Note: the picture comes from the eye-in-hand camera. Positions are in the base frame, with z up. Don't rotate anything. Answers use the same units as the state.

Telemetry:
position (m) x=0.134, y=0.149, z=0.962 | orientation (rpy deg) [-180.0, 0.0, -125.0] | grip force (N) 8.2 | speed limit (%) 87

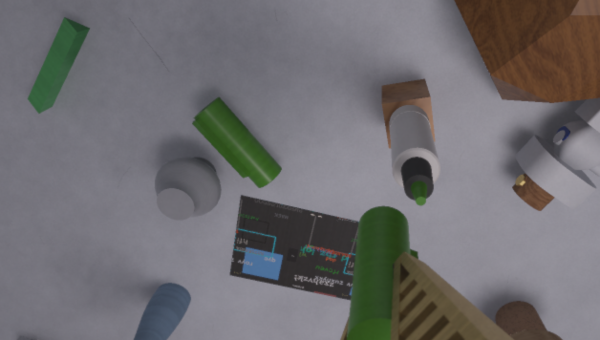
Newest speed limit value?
87%
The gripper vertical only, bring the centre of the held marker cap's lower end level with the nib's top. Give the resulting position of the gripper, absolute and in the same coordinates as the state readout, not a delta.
x=0.134, y=0.149, z=0.960
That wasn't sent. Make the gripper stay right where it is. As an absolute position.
x=0.134, y=0.149, z=0.962
